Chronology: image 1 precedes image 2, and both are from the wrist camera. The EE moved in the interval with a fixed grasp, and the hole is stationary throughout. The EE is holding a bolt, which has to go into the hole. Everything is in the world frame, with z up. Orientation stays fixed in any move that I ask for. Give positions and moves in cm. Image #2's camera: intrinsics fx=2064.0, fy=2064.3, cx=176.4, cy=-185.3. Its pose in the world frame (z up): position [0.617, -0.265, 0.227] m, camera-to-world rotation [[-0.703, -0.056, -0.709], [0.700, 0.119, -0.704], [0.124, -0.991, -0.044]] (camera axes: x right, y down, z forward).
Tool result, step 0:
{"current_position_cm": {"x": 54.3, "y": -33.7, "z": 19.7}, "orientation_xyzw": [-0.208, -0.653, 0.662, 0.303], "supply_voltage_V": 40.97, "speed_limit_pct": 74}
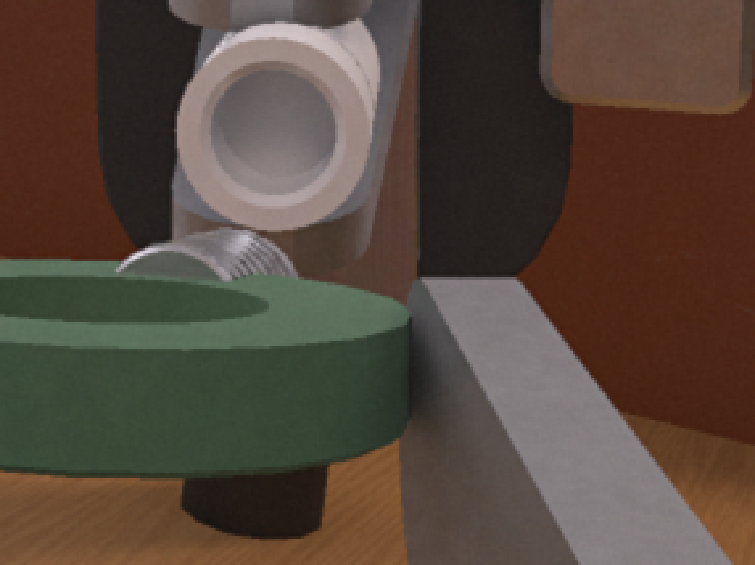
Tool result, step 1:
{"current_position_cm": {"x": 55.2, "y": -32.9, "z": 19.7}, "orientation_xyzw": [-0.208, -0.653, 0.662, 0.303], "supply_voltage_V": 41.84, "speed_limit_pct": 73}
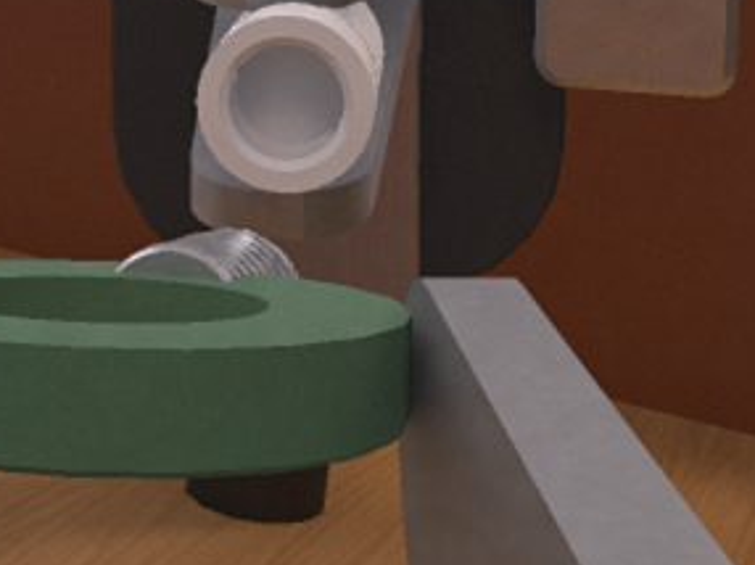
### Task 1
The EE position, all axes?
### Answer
{"x": 55.2, "y": -32.9, "z": 19.7}
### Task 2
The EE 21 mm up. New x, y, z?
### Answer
{"x": 55.2, "y": -32.9, "z": 21.8}
